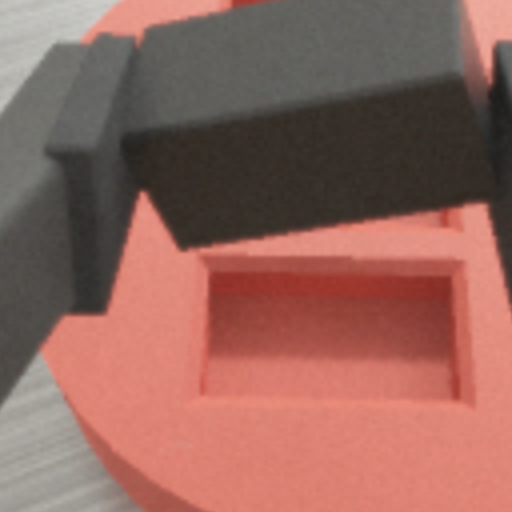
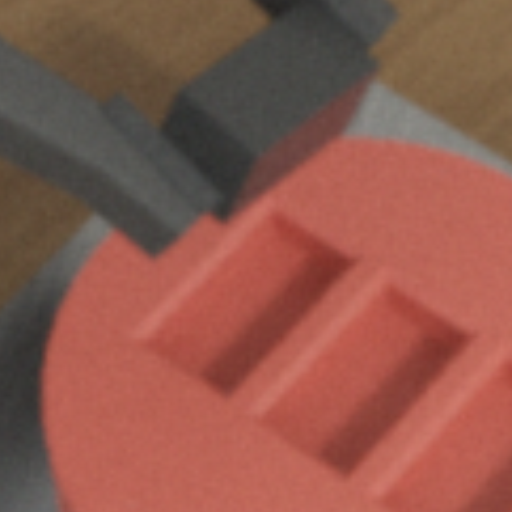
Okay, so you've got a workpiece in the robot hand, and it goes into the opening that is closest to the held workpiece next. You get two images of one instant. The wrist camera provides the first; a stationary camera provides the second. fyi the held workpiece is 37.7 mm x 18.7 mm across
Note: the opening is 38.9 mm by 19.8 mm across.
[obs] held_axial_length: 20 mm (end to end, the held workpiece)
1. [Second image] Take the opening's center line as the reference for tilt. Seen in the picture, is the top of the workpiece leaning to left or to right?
right
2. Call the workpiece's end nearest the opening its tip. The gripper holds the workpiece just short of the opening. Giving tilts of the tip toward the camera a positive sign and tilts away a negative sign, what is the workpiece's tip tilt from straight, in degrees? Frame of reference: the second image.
+5°
